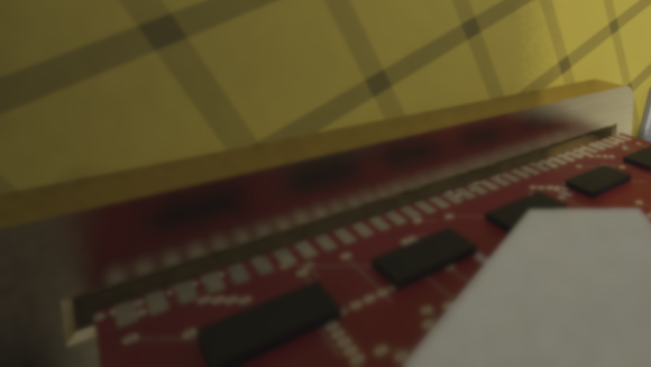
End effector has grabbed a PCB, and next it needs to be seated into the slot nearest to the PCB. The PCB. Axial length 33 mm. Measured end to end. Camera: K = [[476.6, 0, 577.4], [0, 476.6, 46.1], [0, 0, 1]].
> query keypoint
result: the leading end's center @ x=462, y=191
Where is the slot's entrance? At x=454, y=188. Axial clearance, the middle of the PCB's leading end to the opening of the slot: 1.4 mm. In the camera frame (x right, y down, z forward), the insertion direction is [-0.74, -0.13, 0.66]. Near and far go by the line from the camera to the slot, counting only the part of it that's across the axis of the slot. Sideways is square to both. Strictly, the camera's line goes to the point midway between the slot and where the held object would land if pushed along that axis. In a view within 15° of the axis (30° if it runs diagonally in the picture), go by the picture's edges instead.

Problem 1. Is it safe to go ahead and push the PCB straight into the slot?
Yes. It's lined up and straight, so push it straight in.

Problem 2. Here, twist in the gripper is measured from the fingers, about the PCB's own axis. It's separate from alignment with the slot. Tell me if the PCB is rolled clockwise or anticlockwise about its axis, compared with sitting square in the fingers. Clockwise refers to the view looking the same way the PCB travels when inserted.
Clockwise

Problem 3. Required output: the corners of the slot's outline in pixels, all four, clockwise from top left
x=75, y=302, x=614, y=126, x=613, y=141, x=79, y=335

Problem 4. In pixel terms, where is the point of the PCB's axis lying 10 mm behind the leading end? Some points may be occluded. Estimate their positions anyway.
x=507, y=216

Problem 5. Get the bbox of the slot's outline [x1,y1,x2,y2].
[75, 126, 614, 335]

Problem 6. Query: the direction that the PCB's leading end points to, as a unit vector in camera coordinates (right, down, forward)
[-0.74, -0.12, 0.66]

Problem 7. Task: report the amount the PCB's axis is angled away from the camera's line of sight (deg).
41 degrees

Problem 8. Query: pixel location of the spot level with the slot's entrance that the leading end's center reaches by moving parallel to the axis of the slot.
x=456, y=188

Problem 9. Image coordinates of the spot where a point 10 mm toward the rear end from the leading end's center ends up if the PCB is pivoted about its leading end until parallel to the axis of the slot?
x=508, y=216
